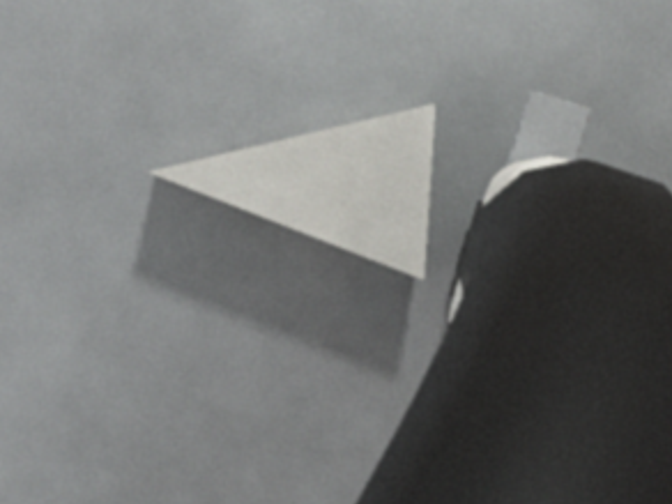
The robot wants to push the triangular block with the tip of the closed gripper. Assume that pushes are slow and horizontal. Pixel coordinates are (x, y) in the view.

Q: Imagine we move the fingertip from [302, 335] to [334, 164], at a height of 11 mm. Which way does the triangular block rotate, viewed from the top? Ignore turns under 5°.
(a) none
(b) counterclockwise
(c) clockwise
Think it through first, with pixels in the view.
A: In the view, it goes mostly up.
The center of mass is at [333, 185].
The push's line passes through the center of mass.
Pushing up, through the center of mass, slides it with almost no turn.
Answer: a
